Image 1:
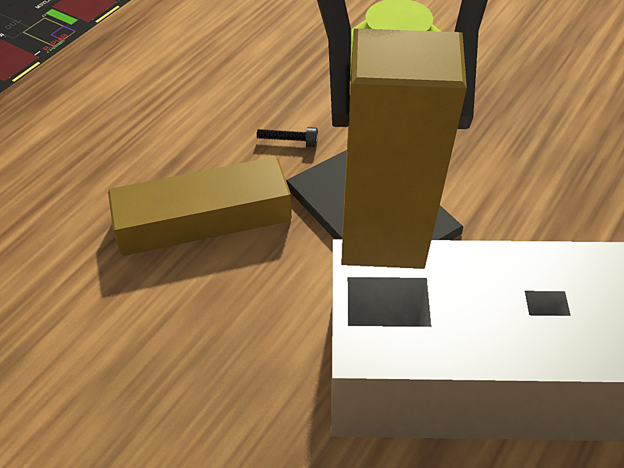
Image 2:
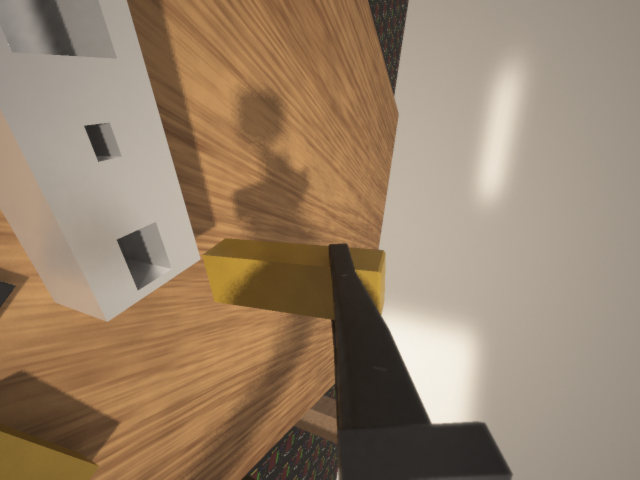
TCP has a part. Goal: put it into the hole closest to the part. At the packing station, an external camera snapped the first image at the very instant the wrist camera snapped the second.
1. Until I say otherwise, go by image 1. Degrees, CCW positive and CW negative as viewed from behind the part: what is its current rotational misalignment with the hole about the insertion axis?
-2°

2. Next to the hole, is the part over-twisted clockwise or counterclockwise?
clockwise

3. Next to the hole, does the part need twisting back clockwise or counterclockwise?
counterclockwise

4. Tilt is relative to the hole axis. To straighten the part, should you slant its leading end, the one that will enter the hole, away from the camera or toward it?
toward

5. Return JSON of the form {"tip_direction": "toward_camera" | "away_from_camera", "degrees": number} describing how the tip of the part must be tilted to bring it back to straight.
{"tip_direction": "toward_camera", "degrees": 6}

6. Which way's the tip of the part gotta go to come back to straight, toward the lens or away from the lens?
Toward

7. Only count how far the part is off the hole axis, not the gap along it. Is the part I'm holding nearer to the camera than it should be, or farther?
It's nearer than it should be.

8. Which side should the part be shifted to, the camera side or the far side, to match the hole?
The far side, 8.3 mm.

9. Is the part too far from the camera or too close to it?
Too close to the camera, by 8.3 mm.

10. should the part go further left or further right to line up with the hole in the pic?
further right

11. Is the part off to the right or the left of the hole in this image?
The left
